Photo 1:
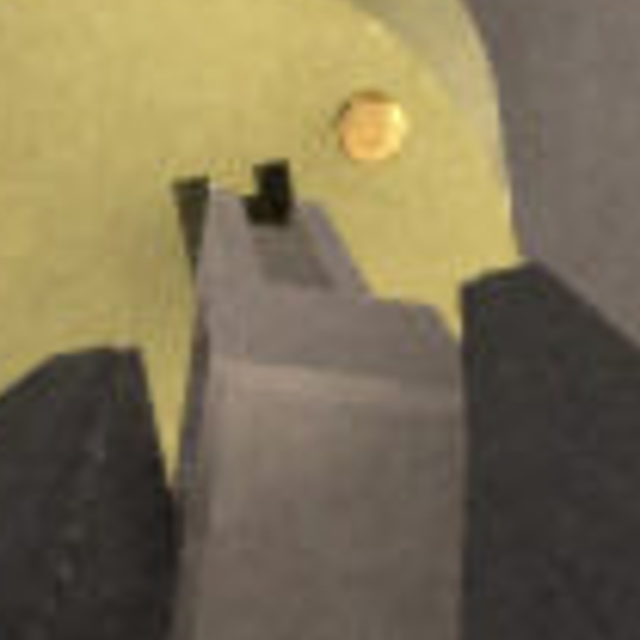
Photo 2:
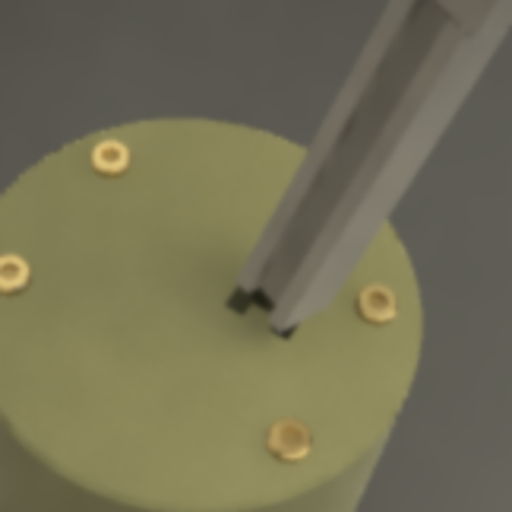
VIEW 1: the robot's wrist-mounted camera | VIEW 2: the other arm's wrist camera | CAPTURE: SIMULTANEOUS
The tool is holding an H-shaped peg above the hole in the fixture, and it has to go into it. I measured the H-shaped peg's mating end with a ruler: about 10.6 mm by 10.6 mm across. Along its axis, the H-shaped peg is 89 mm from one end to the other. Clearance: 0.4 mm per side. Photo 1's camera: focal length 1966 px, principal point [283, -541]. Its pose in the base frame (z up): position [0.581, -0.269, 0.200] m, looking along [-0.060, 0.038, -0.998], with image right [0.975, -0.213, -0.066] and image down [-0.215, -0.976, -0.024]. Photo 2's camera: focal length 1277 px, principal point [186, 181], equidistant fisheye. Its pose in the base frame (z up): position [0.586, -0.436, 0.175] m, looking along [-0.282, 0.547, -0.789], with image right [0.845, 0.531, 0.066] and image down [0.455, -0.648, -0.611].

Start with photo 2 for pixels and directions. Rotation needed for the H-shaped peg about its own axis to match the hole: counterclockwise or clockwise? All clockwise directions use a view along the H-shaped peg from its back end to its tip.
counterclockwise

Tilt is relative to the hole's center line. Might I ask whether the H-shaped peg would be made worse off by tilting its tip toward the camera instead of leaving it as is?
Yes

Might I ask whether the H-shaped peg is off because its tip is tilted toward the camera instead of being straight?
Yes

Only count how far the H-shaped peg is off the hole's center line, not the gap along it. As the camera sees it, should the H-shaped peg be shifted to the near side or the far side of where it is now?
the far side

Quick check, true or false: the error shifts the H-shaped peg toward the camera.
True

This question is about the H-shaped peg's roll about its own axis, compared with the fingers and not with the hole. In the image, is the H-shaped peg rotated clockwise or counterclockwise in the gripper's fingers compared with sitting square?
clockwise

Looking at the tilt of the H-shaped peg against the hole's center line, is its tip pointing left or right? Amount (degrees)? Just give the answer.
12.3° left

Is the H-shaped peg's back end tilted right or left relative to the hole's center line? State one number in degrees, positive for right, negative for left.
12.3

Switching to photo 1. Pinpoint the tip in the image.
[257, 253]

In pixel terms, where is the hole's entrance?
[241, 228]

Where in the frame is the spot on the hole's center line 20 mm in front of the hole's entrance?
[221, 313]

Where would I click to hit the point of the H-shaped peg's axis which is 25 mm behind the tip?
[271, 302]

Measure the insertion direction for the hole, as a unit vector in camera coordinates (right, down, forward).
[0.07, 0.02, 1.00]

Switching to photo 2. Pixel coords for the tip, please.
[282, 293]

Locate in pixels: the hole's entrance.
[273, 297]

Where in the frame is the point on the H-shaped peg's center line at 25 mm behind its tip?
[347, 187]

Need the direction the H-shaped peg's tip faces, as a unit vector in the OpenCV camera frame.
[-0.30, 0.64, 0.71]

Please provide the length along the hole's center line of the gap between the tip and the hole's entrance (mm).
4.2

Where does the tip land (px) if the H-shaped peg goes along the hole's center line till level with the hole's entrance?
[279, 307]

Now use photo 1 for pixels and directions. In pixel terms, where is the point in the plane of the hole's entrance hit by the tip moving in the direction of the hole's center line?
[261, 237]
